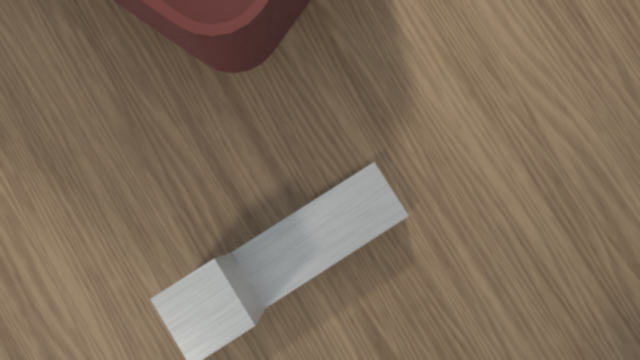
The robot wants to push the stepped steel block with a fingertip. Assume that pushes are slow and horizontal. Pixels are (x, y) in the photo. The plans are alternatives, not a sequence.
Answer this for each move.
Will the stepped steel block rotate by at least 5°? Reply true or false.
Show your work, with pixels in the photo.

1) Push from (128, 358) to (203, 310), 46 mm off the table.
Center of mass: (256, 275)
The line of the push goes through the center of mass.
That leaves almost no lever to turn it.
Answer: false

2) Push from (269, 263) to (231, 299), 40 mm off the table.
Center of mass: (256, 275)
The line of the push goes through the center of mass.
That leaves almost no lever to turn it.
Answer: false

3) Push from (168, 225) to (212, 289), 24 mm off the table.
Center of mass: (256, 275)
Looking along the push, its line passes 28 mm right of the center of mass.
Pushing on the right turns it counterclockwise.
Answer: true

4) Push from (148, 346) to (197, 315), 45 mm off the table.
Center of mass: (256, 275)
Looking along the push, its line passes 1 mm right of the center of mass.
That leaves almost no lever to turn it.
Answer: false

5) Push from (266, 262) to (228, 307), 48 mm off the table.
Center of mass: (256, 275)
The line of the push goes through the center of mass.
That leaves almost no lever to turn it.
Answer: false

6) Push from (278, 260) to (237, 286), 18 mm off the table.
Center of mass: (256, 275)
The line of the push goes through the center of mass.
That leaves almost no lever to turn it.
Answer: false
